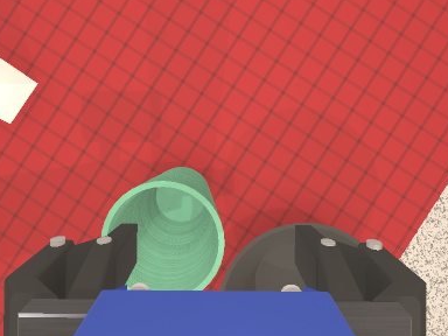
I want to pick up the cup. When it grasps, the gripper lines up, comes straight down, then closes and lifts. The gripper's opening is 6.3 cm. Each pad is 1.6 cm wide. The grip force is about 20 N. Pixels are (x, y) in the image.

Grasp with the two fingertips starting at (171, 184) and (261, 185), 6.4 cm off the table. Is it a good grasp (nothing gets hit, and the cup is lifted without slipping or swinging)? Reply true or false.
false
